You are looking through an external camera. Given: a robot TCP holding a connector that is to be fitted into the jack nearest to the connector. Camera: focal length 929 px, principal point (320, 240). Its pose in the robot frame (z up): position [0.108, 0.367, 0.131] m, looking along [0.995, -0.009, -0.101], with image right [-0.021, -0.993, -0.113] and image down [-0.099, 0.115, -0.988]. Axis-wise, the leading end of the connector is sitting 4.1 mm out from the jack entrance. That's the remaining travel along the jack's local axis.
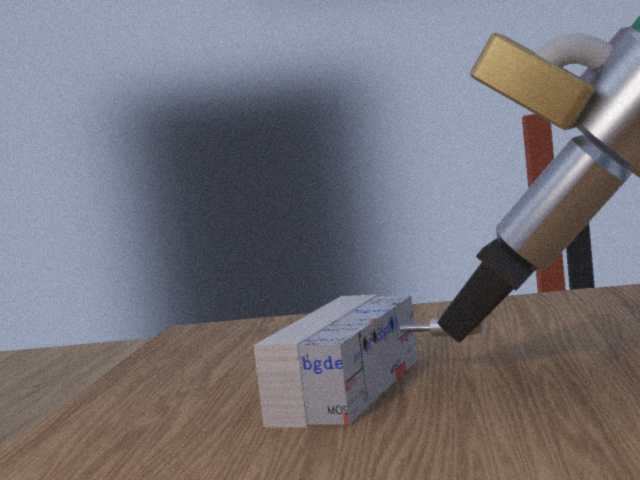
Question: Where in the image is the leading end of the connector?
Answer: (400, 328)
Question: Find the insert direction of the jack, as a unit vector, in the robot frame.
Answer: [0.39, 0.92, 0.00]
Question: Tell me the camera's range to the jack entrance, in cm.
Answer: 50.5 cm
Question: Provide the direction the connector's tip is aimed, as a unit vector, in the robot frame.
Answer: [0.39, 0.92, 0.00]
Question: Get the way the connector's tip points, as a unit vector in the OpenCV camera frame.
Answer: [-0.92, 0.07, 0.38]
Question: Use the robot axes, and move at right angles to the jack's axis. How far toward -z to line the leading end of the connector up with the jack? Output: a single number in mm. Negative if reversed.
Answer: -3.1
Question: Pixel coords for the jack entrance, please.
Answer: (391, 323)
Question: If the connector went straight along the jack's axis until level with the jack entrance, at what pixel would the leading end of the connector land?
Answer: (392, 329)
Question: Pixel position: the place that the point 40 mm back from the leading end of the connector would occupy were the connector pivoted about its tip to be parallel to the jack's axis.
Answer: (473, 326)
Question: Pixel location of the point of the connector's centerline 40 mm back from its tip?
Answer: (473, 326)
